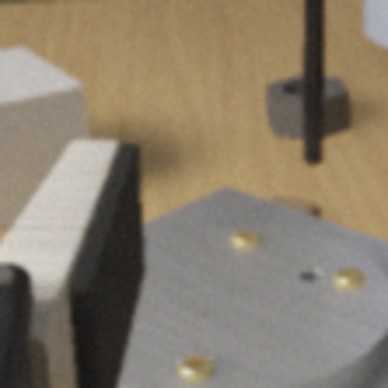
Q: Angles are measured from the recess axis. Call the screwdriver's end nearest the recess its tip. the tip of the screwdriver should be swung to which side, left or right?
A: right
